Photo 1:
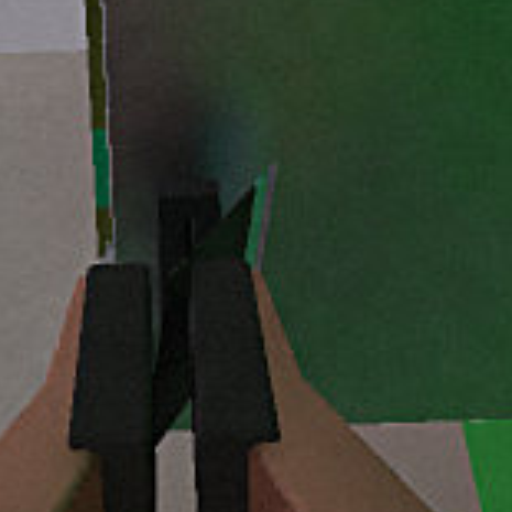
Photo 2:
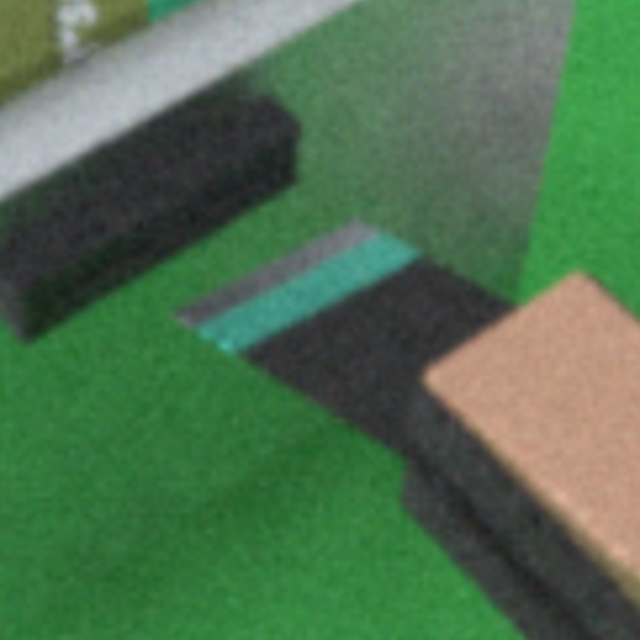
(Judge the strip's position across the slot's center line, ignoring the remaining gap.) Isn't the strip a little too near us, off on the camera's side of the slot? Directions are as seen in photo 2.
No
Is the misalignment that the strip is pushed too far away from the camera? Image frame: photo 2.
Yes
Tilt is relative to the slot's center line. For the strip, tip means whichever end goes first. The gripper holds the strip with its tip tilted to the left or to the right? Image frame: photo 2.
The tip is tilted to the left.
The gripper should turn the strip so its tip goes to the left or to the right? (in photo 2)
So the tip goes to the right.
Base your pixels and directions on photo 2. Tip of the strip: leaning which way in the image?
Left
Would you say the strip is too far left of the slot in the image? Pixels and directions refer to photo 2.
No
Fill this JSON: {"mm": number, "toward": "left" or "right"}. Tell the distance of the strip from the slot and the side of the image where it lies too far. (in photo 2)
{"mm": 4.8, "toward": "right"}
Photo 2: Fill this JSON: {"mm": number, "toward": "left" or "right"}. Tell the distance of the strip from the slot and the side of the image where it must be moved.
{"mm": 4.8, "toward": "left"}
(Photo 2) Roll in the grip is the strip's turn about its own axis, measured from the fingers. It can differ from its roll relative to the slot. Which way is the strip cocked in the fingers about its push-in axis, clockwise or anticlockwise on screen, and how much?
clockwise, 10°
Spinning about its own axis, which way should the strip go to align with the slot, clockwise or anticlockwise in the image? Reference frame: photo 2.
It should go anticlockwise.
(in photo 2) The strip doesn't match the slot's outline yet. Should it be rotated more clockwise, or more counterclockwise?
It should be rotated more counterclockwise.
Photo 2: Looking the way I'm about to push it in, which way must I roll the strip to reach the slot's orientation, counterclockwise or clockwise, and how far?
Counterclockwise, 9°.
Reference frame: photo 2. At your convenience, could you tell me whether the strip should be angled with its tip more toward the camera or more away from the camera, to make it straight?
Toward
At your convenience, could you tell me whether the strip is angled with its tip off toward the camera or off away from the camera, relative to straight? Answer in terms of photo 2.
Away
